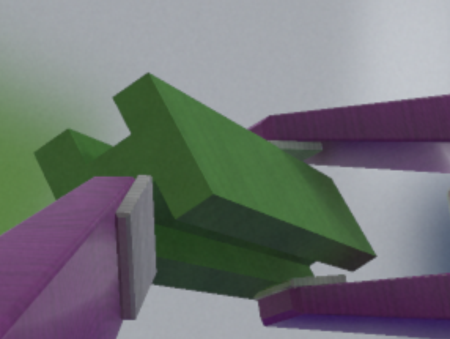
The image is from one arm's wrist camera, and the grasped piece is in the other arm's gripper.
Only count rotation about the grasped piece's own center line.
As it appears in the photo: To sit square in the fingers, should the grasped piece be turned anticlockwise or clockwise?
Clockwise

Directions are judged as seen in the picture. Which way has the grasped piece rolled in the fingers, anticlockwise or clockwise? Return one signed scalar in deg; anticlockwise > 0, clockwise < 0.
+20

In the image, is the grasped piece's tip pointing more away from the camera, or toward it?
Toward

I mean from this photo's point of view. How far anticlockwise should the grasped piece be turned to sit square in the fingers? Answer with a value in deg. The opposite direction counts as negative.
-20

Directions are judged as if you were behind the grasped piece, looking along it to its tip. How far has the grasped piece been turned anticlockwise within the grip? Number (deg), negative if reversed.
-20
